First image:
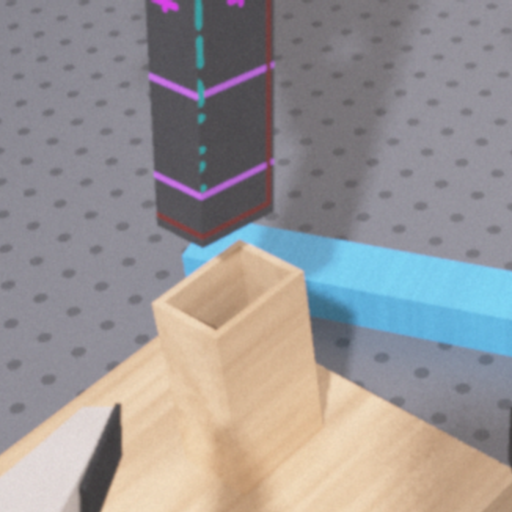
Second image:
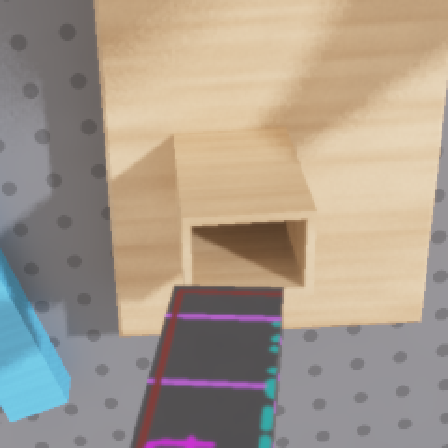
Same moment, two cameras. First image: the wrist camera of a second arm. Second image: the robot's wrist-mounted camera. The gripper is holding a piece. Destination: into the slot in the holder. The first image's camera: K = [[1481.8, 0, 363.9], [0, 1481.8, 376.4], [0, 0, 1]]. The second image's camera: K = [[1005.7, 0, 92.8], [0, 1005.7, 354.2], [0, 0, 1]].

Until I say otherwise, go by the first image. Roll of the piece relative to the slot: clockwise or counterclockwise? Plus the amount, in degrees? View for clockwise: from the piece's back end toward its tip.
0°

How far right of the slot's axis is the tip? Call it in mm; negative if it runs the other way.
0

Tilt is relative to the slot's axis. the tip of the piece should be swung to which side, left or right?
right

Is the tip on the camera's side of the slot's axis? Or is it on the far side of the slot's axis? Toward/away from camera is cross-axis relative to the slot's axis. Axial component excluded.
Far side

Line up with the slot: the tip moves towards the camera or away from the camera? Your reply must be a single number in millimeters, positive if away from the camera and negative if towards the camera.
-6

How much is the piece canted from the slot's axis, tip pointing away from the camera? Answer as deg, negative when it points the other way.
-6

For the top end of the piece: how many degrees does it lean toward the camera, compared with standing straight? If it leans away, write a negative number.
-6°
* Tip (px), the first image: [216, 220]
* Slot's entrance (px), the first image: [228, 287]
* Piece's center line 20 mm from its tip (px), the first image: [213, 105]
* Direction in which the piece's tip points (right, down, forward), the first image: [-0.04, 0.81, 0.59]
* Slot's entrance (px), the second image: [248, 257]
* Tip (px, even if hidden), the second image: [228, 314]
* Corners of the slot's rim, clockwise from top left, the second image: [191, 226], [307, 219], [304, 287], [192, 293]
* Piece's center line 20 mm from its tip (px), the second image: [215, 390]
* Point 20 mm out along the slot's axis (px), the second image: [262, 323]
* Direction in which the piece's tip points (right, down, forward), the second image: [0.20, -0.54, 0.82]
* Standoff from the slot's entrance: 9 mm
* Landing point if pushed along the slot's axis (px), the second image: [224, 286]
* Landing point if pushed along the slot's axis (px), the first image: [223, 263]

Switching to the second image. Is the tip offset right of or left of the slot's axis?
Left
